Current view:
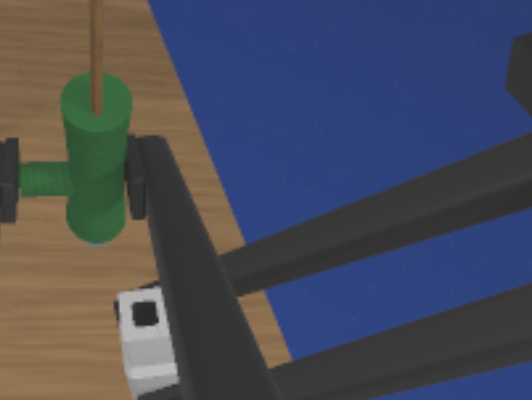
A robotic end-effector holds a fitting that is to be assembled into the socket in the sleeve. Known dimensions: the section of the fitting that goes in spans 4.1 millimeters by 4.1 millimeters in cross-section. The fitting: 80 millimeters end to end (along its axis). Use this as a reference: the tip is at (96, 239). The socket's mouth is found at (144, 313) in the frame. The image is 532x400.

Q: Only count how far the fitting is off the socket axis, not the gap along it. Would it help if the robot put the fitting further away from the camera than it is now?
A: No
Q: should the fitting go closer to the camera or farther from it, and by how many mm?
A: closer to the camera, 15 mm
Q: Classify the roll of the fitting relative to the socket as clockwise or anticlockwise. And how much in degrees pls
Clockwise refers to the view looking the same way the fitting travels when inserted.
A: Hard to tell from this view: somewhere between 13 degrees clockwise and 17 degrees anticlockwise. A closer look or another angle would help.
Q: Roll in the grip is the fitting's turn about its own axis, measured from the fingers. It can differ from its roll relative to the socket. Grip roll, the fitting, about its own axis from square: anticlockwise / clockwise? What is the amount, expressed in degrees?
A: Can't tell exactly from this view: probably between 17 degrees clockwise and 13 degrees anticlockwise. I'd look again from closer, or from another side.
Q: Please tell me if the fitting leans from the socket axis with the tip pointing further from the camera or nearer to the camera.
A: further
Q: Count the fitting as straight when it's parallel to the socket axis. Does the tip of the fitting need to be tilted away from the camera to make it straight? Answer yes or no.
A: no
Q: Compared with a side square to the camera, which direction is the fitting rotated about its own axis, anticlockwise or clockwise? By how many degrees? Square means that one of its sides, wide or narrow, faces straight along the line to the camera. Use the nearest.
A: Can't tell exactly from this view: somewhere between 16 degrees clockwise and 14 degrees anticlockwise. I'd look again from closer, or from another side.
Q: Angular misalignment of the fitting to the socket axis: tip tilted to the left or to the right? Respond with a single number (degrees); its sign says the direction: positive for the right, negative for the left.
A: -8
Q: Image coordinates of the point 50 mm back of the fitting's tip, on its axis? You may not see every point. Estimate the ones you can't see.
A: (96, 89)
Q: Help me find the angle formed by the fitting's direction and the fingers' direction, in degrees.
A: 62 degrees
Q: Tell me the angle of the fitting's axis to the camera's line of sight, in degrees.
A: 27 degrees
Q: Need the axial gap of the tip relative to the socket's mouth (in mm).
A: 5 mm
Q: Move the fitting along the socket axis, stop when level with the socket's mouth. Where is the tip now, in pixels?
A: (100, 253)
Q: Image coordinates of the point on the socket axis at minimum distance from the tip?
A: (141, 300)
